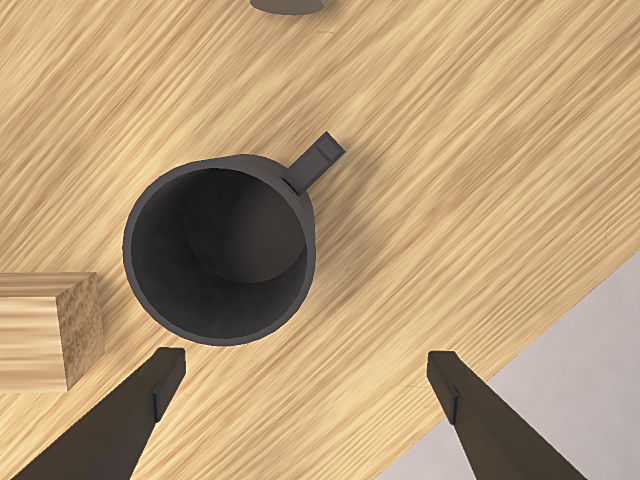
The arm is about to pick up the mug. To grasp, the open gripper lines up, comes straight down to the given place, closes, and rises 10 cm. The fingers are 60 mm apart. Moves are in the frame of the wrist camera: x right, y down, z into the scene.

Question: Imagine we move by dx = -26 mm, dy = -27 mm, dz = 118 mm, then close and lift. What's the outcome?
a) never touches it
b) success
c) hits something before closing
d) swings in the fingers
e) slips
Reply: b

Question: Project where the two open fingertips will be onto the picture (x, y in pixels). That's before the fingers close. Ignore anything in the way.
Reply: (203, 245) and (321, 247)
